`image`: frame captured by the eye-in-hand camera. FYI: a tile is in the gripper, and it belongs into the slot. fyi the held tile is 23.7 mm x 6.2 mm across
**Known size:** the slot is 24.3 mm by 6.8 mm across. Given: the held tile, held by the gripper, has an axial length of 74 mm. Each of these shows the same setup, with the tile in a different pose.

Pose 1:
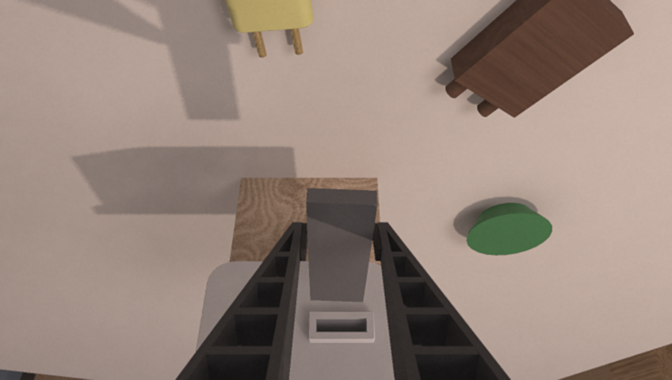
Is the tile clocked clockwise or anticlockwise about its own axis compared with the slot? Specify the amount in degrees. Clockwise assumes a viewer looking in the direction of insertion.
2° clockwise
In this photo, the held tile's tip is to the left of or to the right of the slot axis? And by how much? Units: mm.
2.3 mm left
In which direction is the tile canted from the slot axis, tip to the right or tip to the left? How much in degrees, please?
1° left
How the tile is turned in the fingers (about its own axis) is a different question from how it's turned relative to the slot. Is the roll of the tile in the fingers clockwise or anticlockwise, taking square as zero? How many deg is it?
2° clockwise
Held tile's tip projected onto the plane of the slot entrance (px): (336, 313)

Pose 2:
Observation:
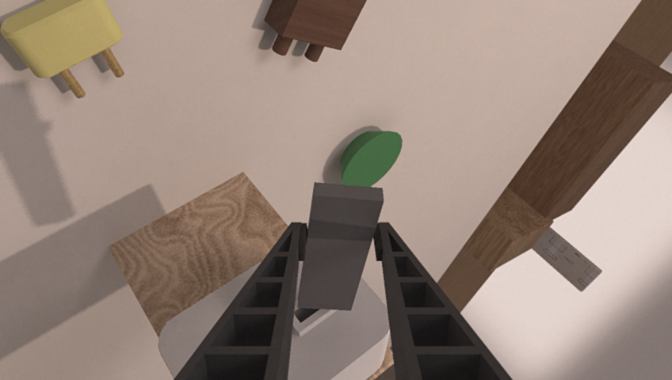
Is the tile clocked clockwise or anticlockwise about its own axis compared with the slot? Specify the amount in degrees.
37° clockwise
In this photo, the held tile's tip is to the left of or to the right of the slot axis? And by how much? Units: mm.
2.9 mm right
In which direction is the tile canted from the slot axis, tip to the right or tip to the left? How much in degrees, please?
8° left
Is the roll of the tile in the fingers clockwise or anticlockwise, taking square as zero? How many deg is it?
0°
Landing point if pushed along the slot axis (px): (324, 310)

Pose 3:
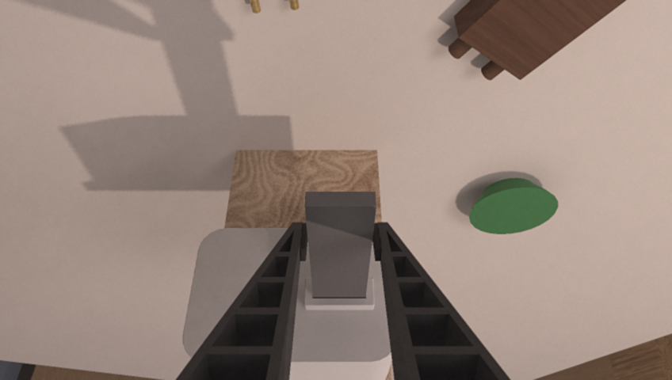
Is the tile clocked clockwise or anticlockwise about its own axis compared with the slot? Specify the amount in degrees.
0°
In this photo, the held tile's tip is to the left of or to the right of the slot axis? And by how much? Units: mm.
0.0 mm
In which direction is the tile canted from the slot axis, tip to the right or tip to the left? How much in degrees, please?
0°
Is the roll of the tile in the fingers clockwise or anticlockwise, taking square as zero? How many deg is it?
0°
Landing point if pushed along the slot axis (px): (339, 291)

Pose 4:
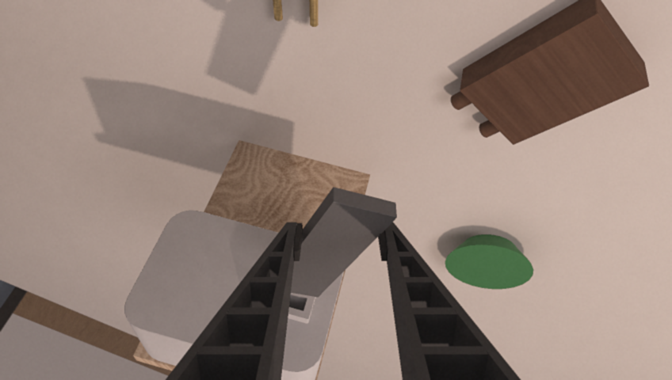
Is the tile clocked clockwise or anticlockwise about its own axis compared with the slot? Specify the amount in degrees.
14° anticlockwise
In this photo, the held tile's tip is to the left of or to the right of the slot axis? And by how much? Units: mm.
5.3 mm right
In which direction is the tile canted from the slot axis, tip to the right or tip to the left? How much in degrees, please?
17° left
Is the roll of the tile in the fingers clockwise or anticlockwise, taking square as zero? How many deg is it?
0°
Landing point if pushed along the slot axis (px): (292, 301)

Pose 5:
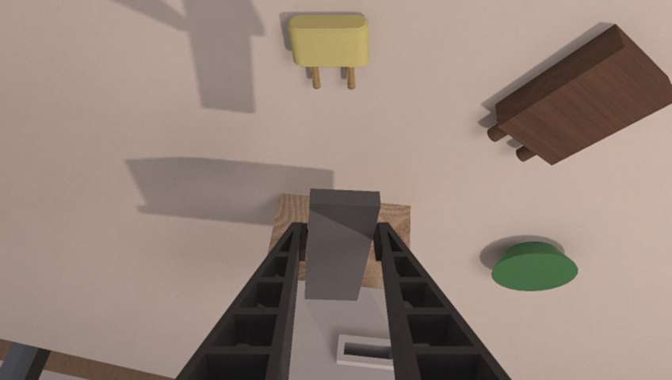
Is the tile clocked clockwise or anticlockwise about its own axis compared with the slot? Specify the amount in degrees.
6° anticlockwise
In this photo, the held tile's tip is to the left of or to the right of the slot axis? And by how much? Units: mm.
20.7 mm left
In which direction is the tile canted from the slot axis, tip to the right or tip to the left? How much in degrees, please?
3° left
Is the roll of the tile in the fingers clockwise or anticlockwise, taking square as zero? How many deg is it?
0°
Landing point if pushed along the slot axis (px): (330, 326)

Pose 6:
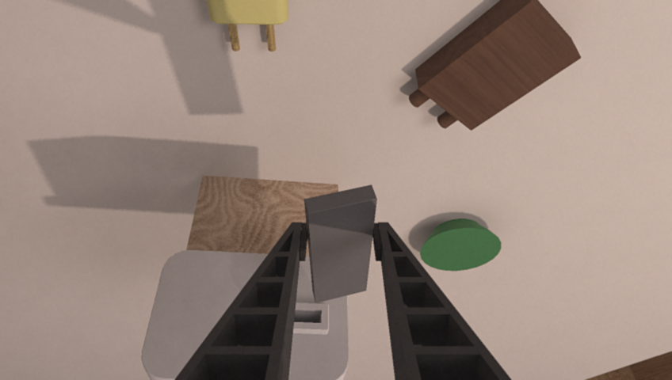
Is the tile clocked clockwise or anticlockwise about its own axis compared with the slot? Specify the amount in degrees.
15° anticlockwise
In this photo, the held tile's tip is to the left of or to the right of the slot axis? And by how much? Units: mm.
17.8 mm right
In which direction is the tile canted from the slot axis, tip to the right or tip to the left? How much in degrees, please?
6° right
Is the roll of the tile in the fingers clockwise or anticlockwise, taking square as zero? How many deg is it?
15° anticlockwise
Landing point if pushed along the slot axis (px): (334, 312)

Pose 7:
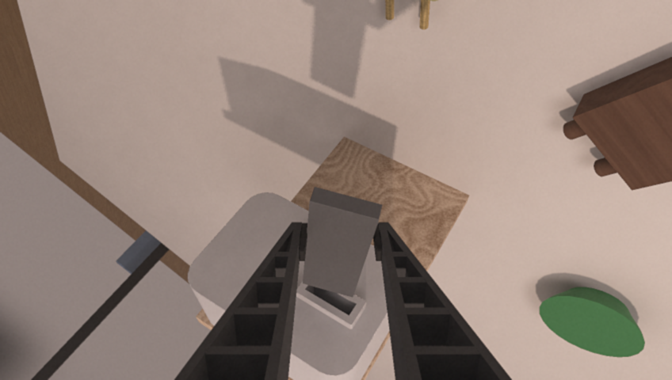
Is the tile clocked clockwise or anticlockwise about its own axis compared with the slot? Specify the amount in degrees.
18° anticlockwise
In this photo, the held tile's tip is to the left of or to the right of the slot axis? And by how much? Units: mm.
0.5 mm left
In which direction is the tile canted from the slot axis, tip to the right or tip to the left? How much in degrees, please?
5° left
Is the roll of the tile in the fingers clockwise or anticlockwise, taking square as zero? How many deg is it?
14° clockwise
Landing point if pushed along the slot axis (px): (329, 290)
